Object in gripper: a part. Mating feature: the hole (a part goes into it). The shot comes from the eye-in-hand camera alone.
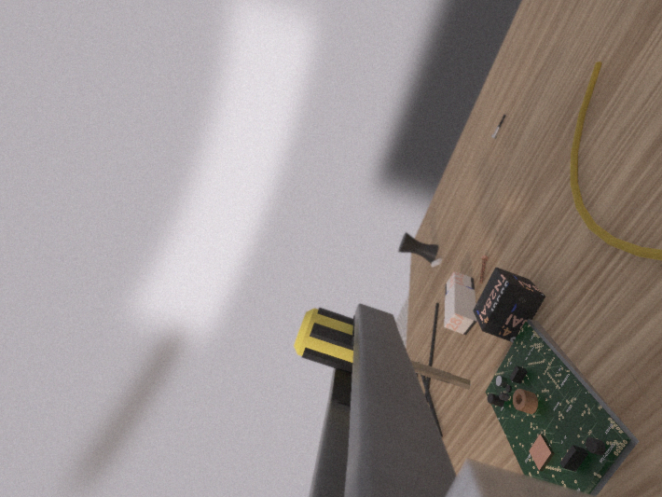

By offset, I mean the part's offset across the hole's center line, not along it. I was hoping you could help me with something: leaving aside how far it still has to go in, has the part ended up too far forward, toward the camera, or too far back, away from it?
forward

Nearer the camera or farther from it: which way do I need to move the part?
Farther from it.
